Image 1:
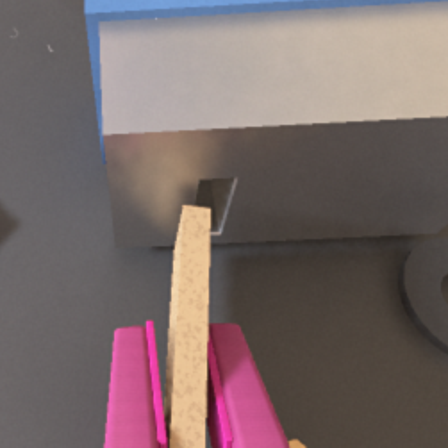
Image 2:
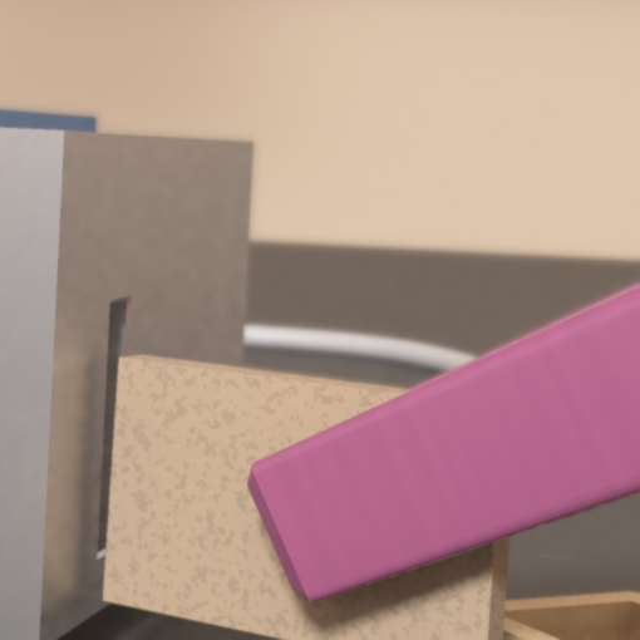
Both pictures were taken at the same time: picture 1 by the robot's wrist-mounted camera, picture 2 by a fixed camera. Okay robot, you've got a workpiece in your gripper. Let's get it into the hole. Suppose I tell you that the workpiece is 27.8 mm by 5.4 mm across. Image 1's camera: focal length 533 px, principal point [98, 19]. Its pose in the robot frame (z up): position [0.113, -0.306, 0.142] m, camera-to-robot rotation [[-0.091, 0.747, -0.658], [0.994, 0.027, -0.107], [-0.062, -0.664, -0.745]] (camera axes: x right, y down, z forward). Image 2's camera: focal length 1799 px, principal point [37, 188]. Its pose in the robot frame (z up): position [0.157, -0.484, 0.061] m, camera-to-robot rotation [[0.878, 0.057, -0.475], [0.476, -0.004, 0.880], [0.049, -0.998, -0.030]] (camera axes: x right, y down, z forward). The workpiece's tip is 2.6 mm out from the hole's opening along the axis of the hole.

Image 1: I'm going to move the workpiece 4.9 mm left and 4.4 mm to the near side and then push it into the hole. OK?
Not yet. That move goes the wrong way. Swing the workpiece's rear end 10.6 deg right, pivoting on its leading end. Shift the workpiece 4.9 mm right and 4.4 mm to the near side. Then push it straight in.
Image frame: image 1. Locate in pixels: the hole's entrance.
[210, 209]
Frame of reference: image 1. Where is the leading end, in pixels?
[190, 231]
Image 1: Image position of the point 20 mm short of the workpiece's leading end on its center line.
[185, 333]
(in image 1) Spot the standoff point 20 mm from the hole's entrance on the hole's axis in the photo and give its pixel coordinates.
[227, 312]
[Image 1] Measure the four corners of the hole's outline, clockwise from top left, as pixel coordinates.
[199, 180], [235, 178], [219, 233], [189, 235]
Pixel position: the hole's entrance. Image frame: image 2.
[114, 425]
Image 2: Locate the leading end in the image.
[121, 476]
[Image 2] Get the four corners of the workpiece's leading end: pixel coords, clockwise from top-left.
[117, 357], [140, 354], [124, 592], [101, 600]
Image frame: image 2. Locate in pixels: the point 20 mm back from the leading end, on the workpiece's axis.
[280, 503]
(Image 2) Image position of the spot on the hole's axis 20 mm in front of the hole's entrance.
[280, 444]
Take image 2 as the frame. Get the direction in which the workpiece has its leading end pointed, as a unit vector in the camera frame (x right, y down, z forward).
[-0.84, -0.06, 0.53]
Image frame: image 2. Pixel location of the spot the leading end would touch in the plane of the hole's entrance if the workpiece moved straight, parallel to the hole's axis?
[100, 473]
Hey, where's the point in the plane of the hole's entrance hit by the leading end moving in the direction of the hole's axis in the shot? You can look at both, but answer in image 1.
[189, 219]
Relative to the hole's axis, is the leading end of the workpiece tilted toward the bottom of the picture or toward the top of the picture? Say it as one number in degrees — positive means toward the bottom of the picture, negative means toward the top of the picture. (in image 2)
-2.3
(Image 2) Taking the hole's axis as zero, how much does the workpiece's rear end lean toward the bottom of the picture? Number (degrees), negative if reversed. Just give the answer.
2.3
